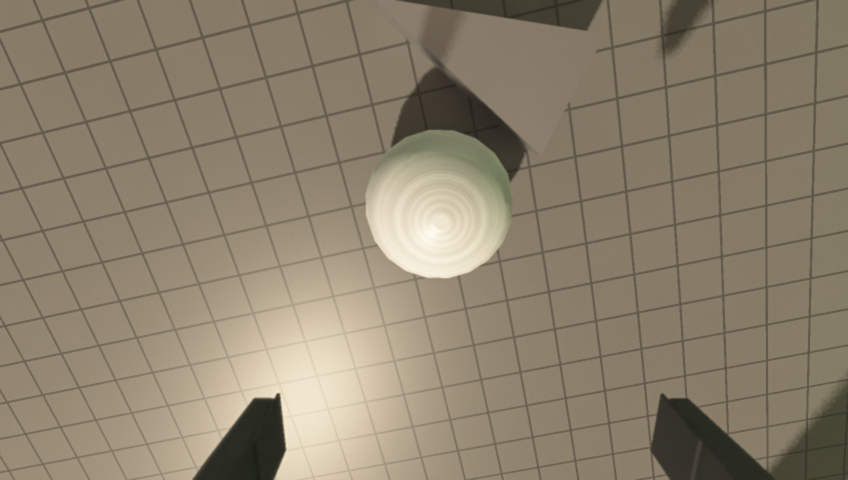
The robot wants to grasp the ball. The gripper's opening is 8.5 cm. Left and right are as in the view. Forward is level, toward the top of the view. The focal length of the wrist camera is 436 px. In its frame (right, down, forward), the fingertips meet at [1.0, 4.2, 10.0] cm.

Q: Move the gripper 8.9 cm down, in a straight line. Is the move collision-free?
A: Yes.
